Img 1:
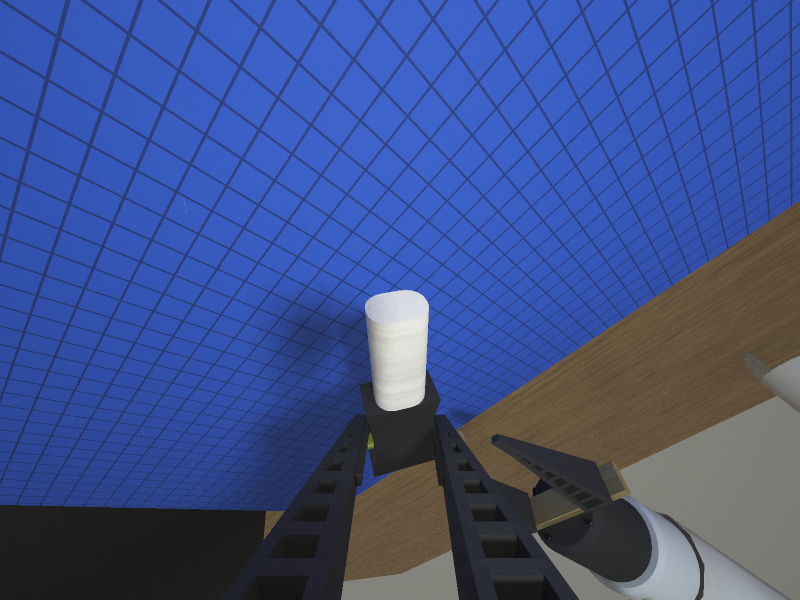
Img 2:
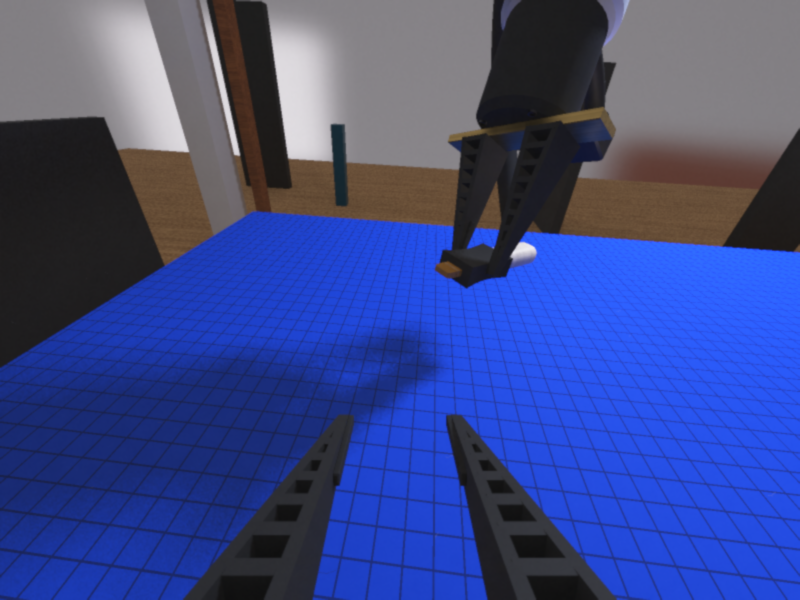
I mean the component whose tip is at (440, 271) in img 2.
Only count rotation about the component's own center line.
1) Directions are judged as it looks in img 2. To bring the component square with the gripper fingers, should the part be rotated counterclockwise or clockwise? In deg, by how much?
Counterclockwise, 15°

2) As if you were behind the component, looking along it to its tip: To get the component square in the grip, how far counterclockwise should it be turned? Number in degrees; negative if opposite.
-15

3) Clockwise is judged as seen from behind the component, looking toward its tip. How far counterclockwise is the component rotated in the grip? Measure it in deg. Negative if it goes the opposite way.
+15
